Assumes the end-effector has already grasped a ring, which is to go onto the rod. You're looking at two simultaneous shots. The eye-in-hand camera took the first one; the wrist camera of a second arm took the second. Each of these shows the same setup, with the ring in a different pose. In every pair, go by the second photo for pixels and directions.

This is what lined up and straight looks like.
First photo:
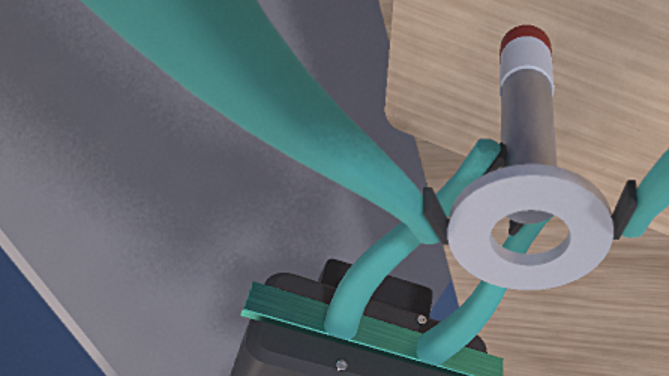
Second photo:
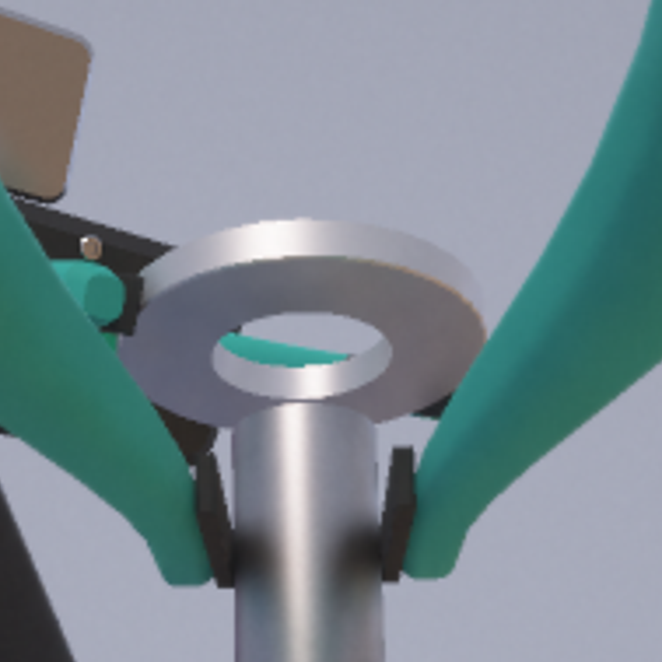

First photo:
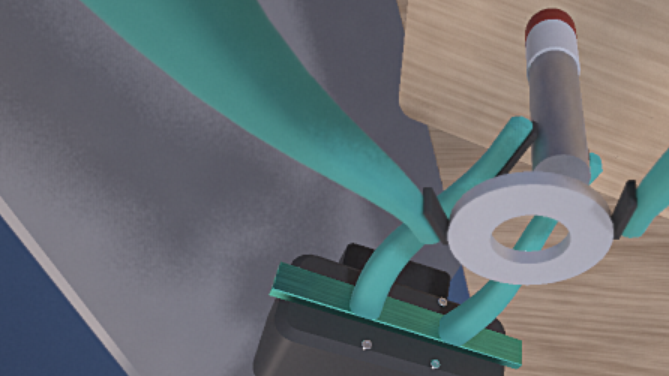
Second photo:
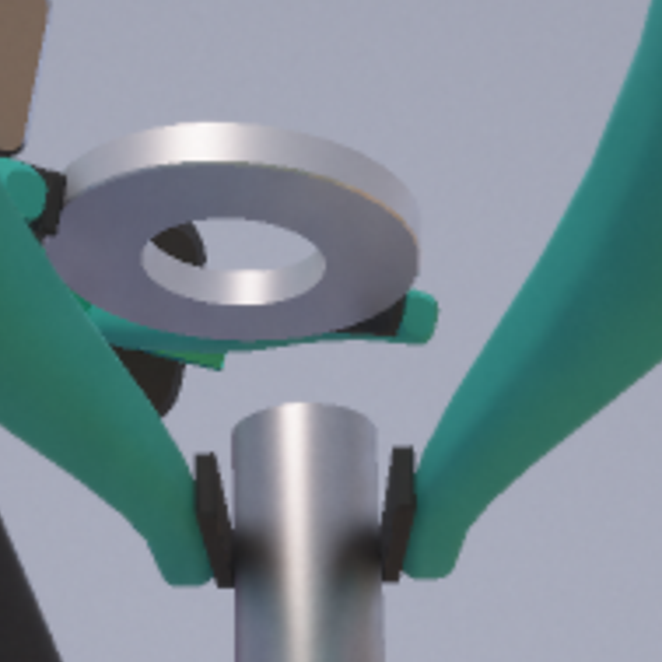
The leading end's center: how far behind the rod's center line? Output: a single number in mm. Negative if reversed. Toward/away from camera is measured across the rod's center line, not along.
-5.5
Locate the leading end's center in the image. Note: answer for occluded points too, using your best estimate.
(233,265)
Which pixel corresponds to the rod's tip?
(303,435)
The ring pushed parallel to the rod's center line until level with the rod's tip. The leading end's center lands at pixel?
(235,417)

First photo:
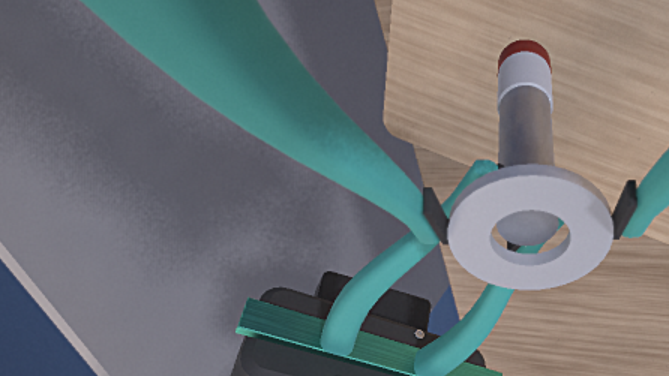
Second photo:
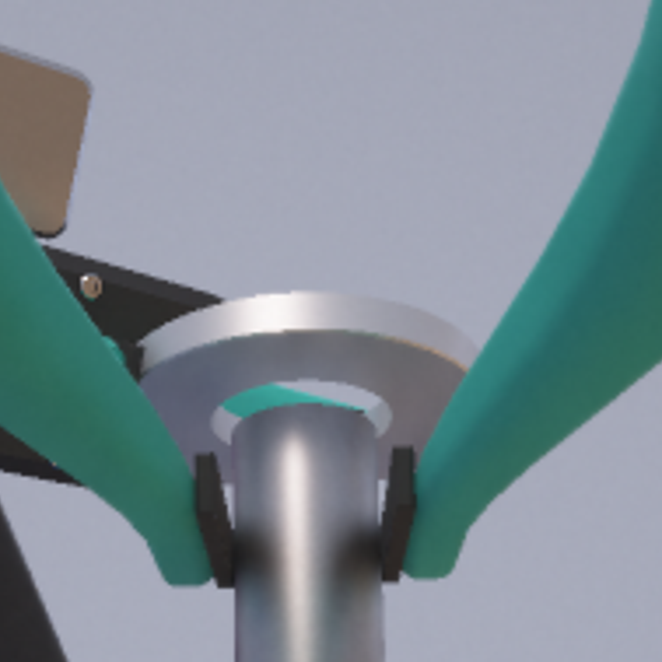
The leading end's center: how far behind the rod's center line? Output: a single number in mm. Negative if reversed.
1.6
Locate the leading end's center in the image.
(301,421)
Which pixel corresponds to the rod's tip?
(303,435)
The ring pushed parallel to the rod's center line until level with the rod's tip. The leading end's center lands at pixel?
(302,440)
